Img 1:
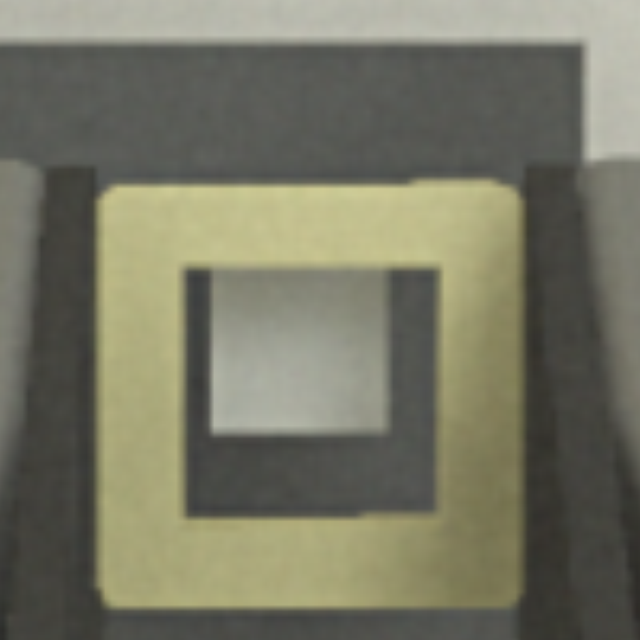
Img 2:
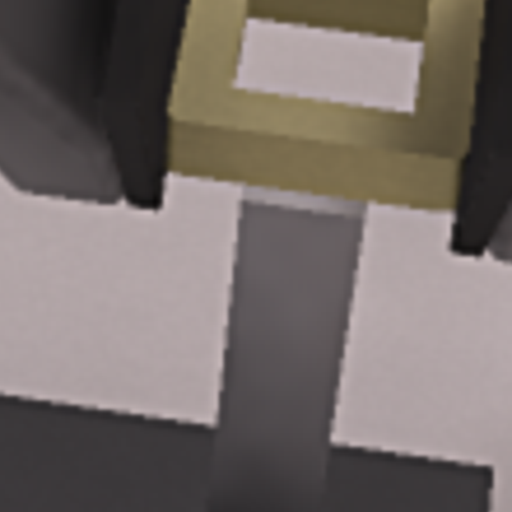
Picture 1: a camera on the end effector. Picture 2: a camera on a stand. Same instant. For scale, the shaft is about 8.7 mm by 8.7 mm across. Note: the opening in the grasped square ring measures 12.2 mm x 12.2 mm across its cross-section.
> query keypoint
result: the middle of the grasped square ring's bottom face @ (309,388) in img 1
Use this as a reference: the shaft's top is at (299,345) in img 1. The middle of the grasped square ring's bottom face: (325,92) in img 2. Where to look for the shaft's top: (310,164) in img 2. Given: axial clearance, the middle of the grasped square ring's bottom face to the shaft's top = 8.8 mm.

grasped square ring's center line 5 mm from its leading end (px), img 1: (310,396)
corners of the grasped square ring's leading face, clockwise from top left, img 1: (104,185), (513,183), (515,592), (105,594)
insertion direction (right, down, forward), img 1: [0.00, 0.00, 1.00]
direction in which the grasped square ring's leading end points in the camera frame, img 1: [0.00, 0.00, 1.00]
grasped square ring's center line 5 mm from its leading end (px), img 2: (332,39)
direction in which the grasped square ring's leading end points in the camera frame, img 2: [-0.05, 0.64, 0.76]
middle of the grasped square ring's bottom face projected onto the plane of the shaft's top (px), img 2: (313,181)
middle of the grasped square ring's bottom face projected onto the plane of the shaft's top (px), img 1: (307,376)
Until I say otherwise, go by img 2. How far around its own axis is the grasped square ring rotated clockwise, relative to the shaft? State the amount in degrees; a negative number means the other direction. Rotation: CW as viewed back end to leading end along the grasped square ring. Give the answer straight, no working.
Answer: 0
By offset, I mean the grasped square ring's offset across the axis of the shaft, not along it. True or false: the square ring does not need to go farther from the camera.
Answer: False
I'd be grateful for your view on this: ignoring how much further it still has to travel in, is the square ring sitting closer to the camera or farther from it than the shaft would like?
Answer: closer
